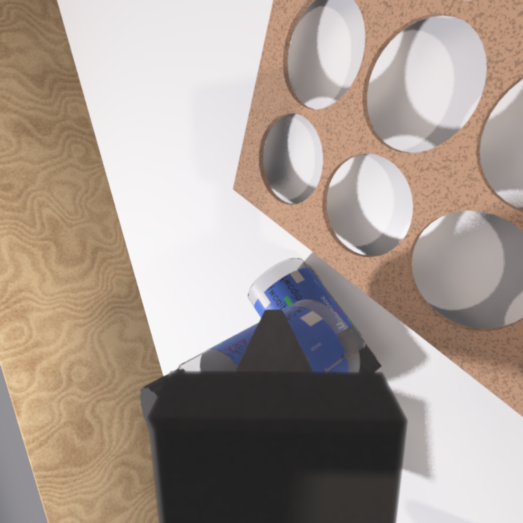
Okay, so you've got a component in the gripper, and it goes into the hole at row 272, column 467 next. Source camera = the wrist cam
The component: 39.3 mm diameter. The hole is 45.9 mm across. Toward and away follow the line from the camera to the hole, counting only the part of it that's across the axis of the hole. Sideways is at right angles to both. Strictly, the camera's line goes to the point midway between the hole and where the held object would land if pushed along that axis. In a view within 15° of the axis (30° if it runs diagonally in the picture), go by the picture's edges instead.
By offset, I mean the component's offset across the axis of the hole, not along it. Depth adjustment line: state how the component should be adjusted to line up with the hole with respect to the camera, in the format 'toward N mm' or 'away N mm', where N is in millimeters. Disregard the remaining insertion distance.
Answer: toward 52.0 mm
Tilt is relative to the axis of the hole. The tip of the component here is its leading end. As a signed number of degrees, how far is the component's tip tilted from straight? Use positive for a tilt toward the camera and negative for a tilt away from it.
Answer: +4°
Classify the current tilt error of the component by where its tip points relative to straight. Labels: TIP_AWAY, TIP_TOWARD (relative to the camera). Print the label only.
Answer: TIP_TOWARD
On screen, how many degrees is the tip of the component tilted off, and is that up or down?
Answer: 3°, up
